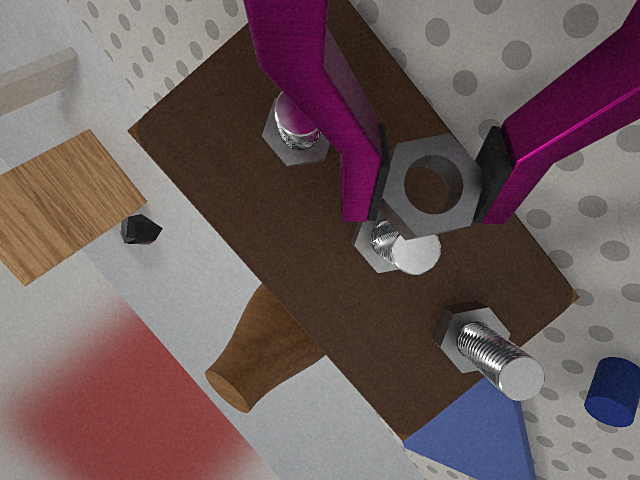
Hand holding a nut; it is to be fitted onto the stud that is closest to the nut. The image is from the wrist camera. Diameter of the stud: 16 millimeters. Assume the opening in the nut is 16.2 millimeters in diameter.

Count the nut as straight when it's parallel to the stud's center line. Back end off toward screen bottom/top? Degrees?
Toward screen top, 10°
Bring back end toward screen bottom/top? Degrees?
Toward screen bottom, 10°
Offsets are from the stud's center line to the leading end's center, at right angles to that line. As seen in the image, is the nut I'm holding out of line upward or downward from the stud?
upward
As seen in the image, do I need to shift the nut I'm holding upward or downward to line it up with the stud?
downward
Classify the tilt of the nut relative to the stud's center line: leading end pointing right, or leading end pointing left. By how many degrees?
left, 1°
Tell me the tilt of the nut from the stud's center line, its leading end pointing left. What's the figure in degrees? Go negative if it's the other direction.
1
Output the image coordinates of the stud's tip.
x=416, y=250
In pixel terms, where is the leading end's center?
x=420, y=193
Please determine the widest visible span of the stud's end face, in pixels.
47 px
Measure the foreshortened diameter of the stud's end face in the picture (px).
45 px
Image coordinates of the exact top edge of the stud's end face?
x=417, y=227
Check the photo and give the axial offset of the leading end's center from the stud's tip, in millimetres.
5 mm
